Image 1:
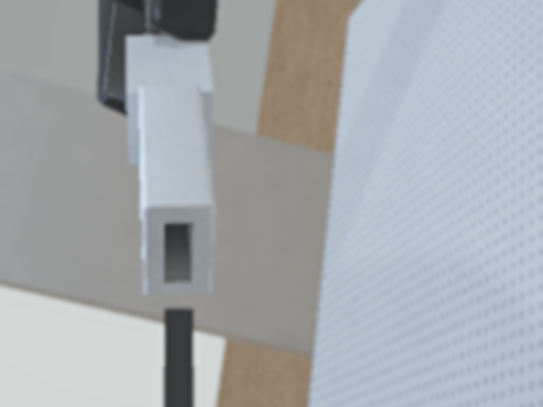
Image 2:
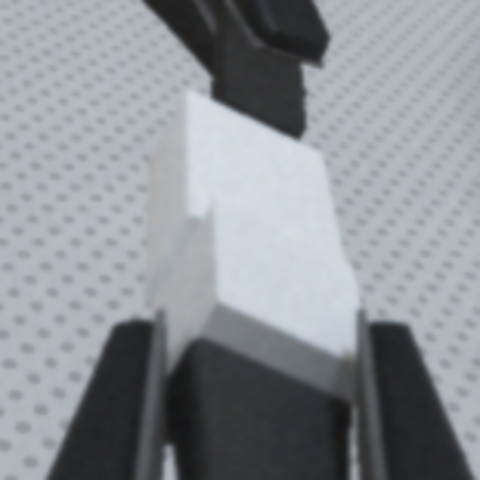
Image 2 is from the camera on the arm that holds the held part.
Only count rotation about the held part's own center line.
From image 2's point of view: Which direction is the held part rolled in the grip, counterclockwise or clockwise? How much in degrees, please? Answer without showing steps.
Clockwise, 28 deg
